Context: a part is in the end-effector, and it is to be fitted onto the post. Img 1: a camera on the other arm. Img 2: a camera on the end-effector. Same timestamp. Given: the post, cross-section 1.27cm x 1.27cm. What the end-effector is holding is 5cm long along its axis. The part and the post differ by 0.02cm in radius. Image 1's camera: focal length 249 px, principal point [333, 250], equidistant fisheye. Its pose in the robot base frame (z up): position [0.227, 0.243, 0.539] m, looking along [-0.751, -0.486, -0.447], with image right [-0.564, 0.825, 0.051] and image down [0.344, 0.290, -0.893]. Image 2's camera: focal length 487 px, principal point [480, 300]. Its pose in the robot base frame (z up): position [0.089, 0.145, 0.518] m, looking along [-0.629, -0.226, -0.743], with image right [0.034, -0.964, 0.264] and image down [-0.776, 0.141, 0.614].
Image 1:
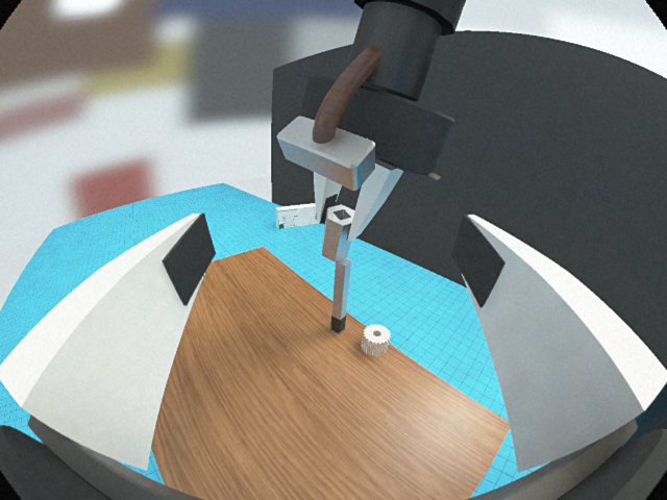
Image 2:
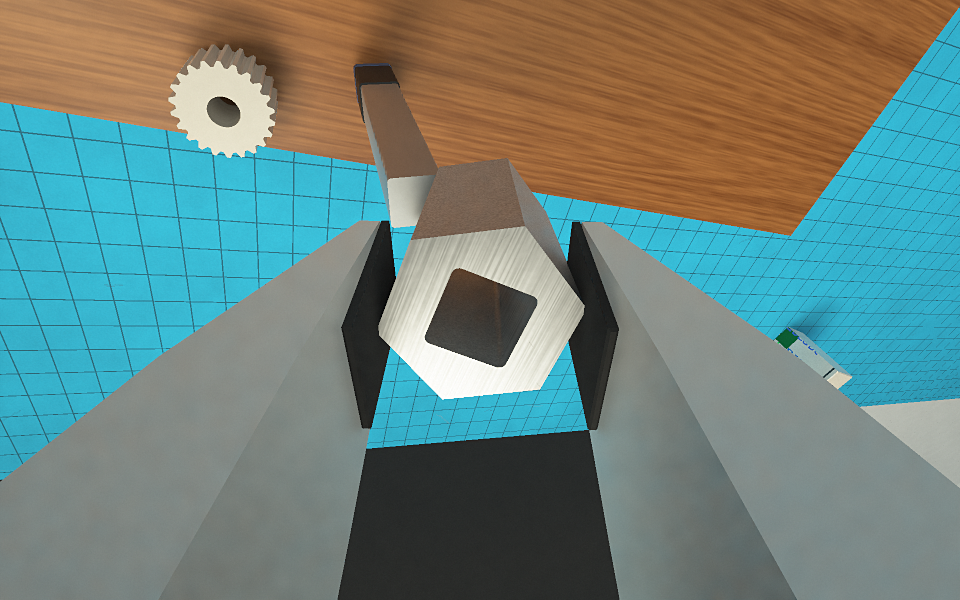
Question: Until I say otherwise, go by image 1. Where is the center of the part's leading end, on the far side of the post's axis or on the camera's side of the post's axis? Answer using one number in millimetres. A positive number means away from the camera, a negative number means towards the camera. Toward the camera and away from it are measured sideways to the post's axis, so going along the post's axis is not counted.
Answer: 10.2

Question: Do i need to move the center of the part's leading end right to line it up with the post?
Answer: yes

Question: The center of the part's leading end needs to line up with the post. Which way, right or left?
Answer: right

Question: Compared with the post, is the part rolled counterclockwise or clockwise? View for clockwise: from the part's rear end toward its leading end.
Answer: clockwise

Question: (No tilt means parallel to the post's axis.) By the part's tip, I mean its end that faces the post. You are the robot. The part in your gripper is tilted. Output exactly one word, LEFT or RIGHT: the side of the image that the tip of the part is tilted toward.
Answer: LEFT

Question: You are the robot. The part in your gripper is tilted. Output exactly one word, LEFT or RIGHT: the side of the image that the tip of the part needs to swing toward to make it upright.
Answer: RIGHT

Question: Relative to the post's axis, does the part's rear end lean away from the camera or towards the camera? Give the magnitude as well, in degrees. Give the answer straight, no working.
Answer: towards, 19 deg

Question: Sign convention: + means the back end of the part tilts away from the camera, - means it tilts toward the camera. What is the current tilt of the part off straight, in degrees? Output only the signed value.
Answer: -19
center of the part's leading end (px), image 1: [334, 251]
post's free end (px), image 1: [343, 261]
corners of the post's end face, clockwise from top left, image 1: [334, 261], [341, 257], [351, 260], [345, 265]
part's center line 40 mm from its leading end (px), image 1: [340, 222]
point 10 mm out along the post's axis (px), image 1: [344, 252]
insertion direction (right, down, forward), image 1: [-0.05, 0.89, 0.45]
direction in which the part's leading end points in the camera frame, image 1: [-0.15, 0.68, 0.71]
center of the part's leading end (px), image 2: [480, 219]
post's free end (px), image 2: [416, 201]
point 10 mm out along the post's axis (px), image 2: [424, 222]
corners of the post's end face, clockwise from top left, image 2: [386, 178], [442, 174], [443, 222], [391, 228]
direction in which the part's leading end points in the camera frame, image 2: [0.00, -0.44, 0.90]
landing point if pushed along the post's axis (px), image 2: [474, 208]
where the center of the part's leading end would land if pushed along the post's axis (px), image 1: [333, 256]
